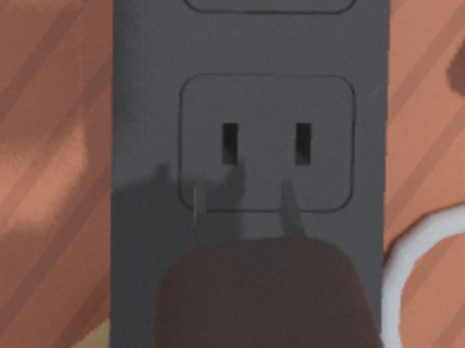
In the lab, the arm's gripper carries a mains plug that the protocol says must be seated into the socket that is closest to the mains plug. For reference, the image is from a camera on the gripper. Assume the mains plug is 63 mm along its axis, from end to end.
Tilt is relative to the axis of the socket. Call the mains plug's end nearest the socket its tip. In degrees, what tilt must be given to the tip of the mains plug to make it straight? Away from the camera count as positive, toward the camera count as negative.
+7°

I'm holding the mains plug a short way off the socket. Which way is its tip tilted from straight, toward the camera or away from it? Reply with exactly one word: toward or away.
toward

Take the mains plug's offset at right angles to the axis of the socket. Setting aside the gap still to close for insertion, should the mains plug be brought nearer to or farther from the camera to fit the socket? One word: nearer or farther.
farther

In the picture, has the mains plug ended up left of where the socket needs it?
Yes

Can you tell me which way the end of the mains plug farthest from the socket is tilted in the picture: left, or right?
Right
